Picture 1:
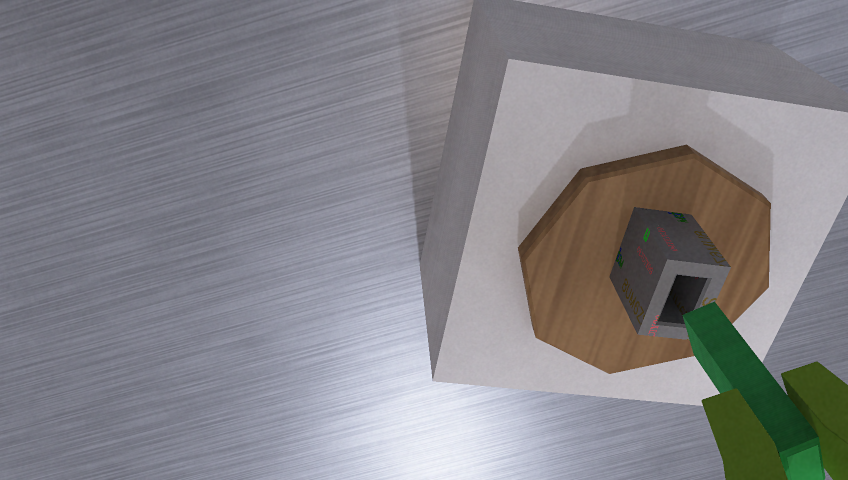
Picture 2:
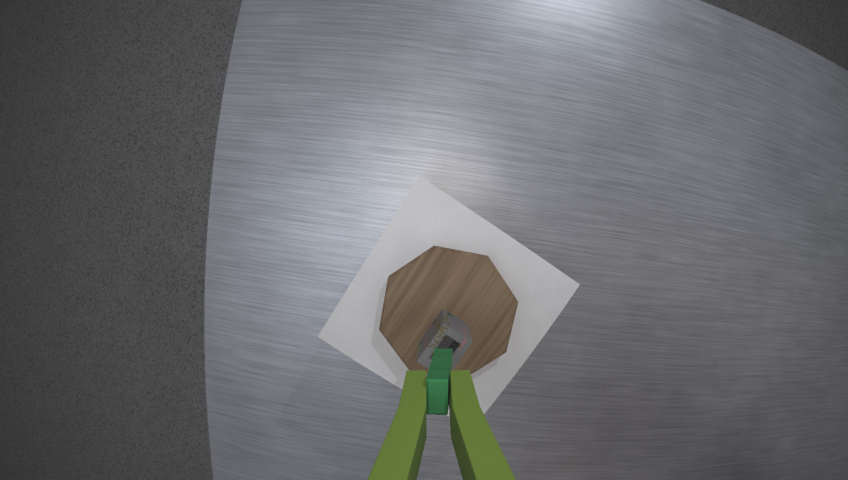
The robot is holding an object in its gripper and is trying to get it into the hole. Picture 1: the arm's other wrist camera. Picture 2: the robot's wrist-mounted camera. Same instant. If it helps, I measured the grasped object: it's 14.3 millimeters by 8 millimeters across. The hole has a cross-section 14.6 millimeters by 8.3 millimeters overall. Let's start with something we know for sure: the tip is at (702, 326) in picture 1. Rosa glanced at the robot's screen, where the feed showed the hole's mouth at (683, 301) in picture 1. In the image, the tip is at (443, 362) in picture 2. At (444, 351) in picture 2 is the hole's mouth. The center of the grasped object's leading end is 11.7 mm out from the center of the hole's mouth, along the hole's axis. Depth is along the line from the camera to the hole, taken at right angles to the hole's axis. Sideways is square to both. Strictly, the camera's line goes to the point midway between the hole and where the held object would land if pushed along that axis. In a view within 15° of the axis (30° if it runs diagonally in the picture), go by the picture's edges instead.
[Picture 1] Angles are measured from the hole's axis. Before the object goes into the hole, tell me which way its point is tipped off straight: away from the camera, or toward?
Toward

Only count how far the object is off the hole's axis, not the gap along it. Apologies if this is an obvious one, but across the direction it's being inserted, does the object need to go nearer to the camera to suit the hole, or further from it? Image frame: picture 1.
further

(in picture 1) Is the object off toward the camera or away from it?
toward

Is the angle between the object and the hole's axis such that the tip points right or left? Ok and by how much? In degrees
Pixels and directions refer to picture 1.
Left, 3 degrees

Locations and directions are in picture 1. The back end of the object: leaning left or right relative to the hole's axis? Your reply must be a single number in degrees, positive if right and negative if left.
3

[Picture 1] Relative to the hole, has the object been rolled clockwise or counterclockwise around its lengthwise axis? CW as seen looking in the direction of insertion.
Counterclockwise

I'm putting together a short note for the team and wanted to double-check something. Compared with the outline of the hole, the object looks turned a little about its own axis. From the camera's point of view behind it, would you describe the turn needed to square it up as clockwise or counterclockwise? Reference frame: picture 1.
Clockwise
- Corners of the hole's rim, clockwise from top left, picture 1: (677, 276), (708, 279), (688, 326), (658, 322)
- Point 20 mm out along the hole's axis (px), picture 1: (713, 351)
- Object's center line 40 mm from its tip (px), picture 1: (794, 454)
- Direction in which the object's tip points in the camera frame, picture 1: [-0.17, -0.56, 0.81]
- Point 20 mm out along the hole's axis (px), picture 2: (445, 368)
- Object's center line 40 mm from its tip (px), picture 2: (437, 394)
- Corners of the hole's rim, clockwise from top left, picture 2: (445, 335), (460, 344), (443, 367), (429, 359)
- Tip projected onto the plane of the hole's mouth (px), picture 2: (443, 353)
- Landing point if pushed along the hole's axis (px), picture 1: (684, 298)
